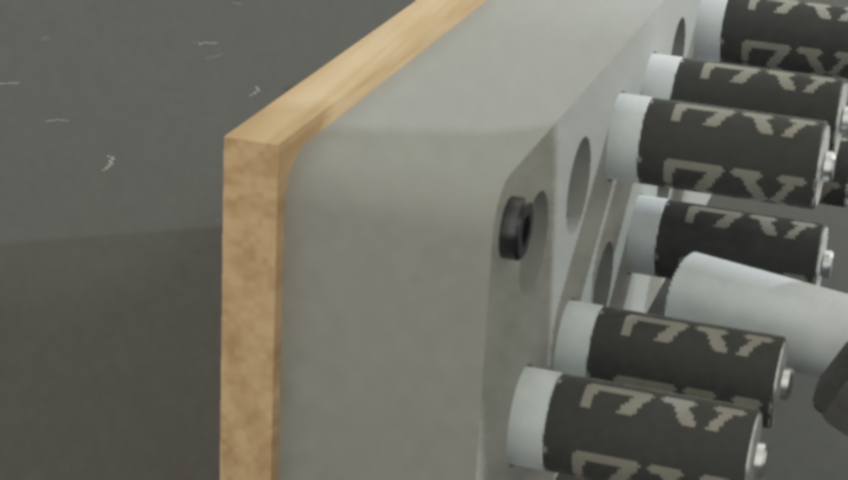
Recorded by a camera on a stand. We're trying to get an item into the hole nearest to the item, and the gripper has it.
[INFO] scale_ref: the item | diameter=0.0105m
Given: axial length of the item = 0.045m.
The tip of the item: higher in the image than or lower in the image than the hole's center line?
higher
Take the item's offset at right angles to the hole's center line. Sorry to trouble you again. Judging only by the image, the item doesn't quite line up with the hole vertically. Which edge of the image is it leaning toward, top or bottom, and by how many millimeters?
Top, 0.7 mm
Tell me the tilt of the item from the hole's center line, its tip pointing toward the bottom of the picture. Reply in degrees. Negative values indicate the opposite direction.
-6
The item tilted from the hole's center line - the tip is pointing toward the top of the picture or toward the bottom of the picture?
up
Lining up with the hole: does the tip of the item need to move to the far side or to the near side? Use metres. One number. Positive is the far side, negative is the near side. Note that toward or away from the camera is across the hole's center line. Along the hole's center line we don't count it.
0.0020
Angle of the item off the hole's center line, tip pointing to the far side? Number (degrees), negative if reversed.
13
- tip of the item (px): (682, 293)
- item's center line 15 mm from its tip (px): (796, 326)
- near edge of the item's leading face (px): (667, 289)
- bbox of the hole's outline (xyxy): [592, 241, 613, 329]
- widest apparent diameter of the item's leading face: 82 px
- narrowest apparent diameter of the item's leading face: 29 px
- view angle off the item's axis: 69 deg
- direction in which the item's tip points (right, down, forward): [-0.84, -0.25, 0.48]
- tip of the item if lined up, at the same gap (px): (683, 298)
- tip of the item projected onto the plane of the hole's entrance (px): (601, 279)
